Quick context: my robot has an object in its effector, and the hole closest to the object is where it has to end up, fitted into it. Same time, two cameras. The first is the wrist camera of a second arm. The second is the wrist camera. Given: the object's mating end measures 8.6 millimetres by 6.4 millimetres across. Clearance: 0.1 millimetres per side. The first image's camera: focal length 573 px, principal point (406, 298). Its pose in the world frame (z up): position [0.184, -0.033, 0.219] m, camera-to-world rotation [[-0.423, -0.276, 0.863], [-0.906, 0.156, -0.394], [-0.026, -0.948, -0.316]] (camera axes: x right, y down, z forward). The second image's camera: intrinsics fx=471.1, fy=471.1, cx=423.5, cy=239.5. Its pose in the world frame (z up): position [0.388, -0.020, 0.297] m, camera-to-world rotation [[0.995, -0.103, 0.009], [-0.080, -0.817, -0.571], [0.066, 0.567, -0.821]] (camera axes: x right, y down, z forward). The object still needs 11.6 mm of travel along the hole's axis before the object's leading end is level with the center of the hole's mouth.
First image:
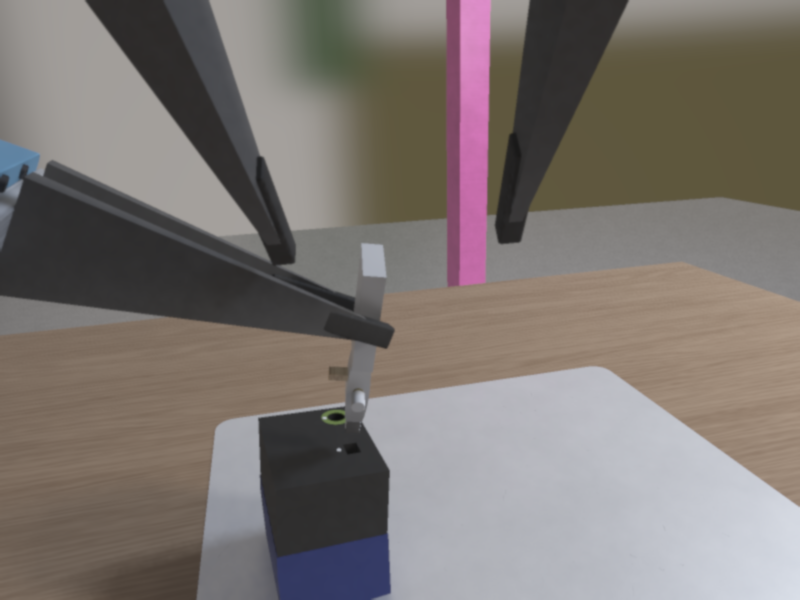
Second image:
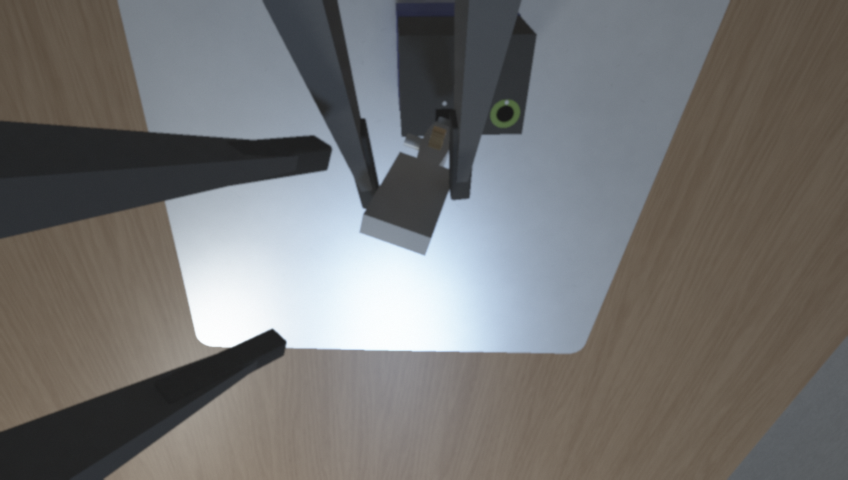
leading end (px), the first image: (352, 426)
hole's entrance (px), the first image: (351, 448)
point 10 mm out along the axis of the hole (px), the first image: (352, 429)
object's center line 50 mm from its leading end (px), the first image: (363, 341)
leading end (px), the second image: (446, 125)
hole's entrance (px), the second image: (444, 115)
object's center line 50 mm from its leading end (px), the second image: (421, 177)
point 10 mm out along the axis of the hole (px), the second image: (446, 123)
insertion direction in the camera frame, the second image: [-0.07, -0.62, 0.78]
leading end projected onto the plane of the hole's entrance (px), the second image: (444, 115)
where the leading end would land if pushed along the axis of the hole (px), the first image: (351, 448)
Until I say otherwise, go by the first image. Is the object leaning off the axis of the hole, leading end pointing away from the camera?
yes
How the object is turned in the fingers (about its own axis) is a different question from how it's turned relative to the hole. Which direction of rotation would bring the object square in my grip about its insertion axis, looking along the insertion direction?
Counterclockwise
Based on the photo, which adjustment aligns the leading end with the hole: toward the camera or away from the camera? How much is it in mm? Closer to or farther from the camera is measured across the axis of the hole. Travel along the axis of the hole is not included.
0.0 mm
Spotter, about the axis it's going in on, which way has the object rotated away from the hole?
Clockwise
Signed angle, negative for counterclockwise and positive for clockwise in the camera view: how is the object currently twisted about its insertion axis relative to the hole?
14°
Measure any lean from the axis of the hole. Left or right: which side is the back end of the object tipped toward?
Right
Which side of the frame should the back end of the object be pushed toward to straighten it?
Left
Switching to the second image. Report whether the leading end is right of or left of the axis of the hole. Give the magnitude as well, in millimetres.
0.0 mm
